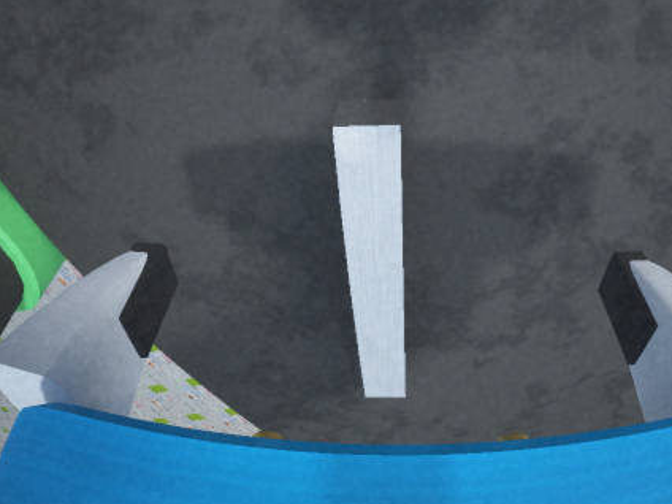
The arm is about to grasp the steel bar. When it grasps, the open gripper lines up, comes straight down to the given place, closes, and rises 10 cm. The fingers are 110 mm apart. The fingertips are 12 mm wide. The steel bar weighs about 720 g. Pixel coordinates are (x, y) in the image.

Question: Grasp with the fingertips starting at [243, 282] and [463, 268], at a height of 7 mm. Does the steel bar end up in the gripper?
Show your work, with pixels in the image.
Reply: Way in: clear.
The fingers overlap it by 15 mm from their tips.
Width at the pads: 23 mm
Once gripped, the pads press on it head-on.
Weight: about 720 g
Center of mass: [378, 282], 0 mm horizontally from the middle of where it's gripped
The pads can hold that.
Answer: Yes
